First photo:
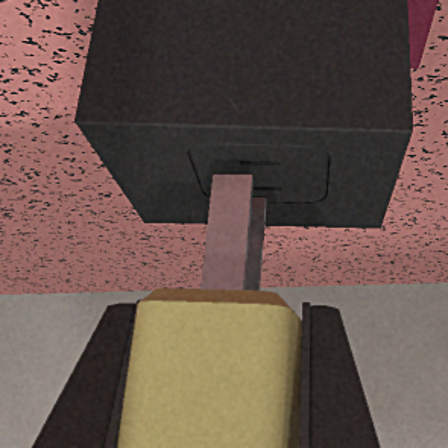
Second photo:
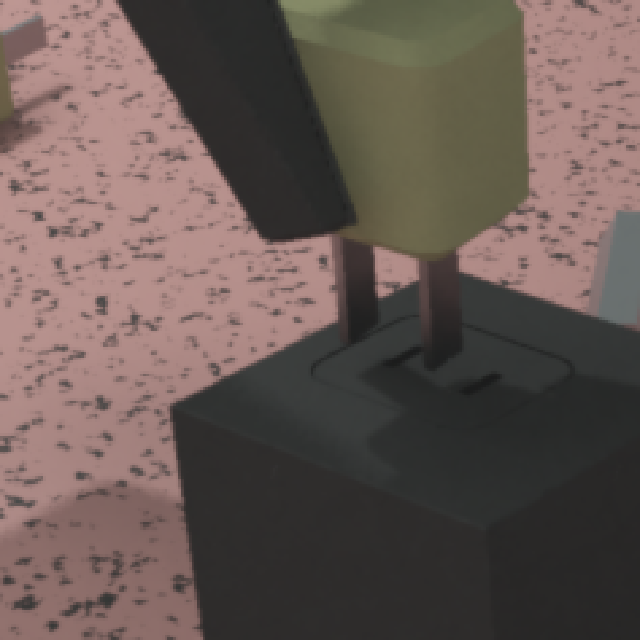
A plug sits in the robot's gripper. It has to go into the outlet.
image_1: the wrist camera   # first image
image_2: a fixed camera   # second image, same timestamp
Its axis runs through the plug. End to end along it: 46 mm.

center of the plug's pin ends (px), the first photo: [241, 185]
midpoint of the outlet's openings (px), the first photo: [262, 176]
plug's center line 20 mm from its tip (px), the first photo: [230, 309]
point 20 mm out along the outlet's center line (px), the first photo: [254, 294]
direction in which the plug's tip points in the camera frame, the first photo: [0.04, -0.90, 0.42]
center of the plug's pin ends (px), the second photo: [401, 348]
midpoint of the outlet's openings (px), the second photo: [442, 370]
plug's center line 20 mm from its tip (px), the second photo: [391, 201]
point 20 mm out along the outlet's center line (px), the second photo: [431, 221]
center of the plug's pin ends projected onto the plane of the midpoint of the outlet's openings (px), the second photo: [403, 370]
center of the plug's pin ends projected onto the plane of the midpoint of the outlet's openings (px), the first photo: [242, 168]

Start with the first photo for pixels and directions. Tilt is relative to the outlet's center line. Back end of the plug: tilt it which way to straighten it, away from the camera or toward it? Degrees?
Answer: Toward the camera, 2.6°

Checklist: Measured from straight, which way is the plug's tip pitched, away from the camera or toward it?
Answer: The tip is pitched 2.6° toward the camera.

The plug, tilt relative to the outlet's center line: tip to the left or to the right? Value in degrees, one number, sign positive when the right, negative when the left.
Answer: 1.0

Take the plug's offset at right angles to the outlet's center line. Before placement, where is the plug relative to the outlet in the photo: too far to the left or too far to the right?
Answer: It's too far to the left.

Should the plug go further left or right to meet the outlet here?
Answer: right

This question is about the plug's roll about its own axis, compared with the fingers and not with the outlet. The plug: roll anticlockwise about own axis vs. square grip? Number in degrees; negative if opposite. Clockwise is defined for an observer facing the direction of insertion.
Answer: 6.5

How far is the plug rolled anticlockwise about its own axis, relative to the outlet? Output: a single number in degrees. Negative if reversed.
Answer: 6.5

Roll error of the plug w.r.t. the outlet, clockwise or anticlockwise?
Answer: anticlockwise

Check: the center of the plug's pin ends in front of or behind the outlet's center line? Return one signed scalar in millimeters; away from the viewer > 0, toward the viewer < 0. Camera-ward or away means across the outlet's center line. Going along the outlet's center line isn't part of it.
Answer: -4

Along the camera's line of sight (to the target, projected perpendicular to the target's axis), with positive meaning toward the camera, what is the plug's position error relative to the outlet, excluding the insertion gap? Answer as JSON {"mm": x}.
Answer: {"mm": 4}
